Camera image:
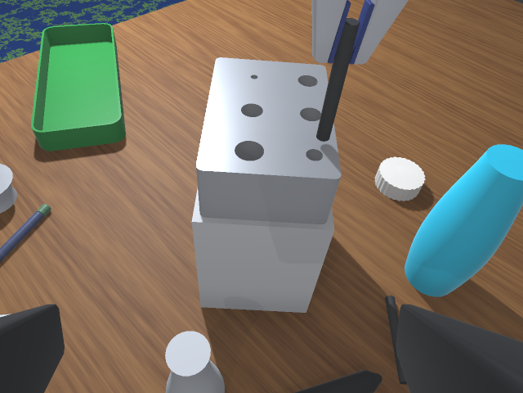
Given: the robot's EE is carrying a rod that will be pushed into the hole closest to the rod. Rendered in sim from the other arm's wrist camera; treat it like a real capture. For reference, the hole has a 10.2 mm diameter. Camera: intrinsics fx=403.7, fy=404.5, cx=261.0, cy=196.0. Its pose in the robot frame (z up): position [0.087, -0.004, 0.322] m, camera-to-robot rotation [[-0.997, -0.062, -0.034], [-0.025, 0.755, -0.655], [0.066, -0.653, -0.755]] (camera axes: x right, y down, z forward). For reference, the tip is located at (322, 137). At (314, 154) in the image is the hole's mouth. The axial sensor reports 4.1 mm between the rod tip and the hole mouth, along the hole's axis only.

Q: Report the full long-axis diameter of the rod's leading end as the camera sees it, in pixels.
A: 14
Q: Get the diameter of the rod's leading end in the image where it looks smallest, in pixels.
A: 9
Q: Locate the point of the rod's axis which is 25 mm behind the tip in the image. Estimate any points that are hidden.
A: (331, 103)
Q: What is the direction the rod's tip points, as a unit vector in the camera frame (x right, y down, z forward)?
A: [-0.07, 0.64, 0.76]
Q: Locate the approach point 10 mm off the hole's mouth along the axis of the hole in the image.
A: (317, 142)
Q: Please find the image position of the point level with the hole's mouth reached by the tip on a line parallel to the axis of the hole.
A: (321, 142)
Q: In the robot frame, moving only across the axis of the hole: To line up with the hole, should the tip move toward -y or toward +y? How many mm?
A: 11.5 mm +y
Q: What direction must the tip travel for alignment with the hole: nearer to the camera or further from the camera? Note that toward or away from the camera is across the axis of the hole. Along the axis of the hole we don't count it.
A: Nearer
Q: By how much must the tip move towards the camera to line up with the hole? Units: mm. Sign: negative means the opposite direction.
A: +12.3
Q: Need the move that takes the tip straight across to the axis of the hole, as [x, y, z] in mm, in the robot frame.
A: [5.1, 11.5, 0.0]
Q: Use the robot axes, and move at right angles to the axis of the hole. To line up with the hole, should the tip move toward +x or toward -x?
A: +x
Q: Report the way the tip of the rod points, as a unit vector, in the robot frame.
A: [0.00, -0.01, -1.00]
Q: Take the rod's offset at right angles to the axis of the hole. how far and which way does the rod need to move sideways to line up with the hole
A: 2.5 mm left
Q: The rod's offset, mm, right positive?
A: 2.5 mm
